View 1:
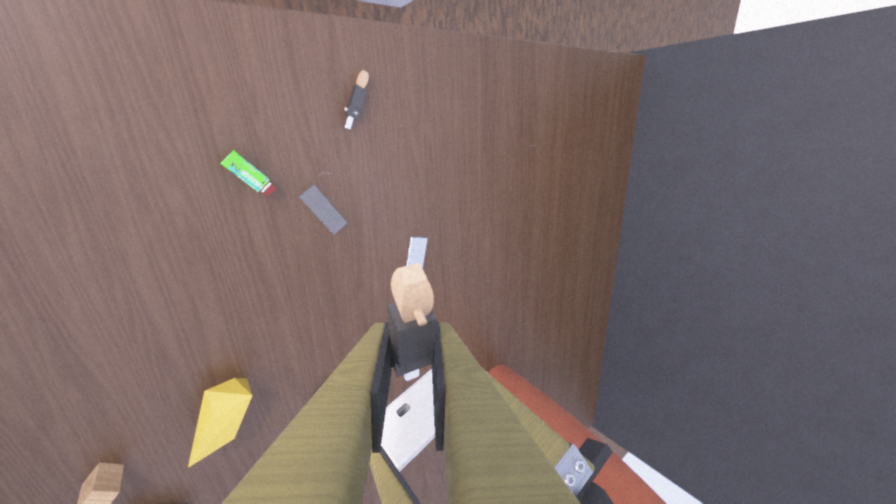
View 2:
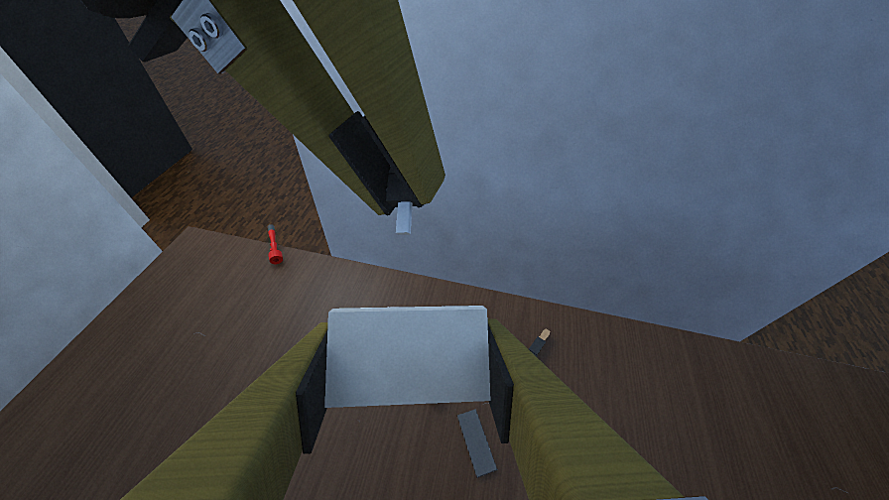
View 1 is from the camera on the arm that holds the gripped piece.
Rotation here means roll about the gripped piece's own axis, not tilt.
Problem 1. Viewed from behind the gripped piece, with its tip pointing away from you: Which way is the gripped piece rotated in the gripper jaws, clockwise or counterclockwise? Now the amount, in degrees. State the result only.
counterclockwise, 20.9 degrees

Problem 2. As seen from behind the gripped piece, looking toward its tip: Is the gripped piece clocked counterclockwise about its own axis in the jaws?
yes

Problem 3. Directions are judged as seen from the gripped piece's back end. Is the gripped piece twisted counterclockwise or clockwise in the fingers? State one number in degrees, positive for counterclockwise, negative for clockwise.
20.9
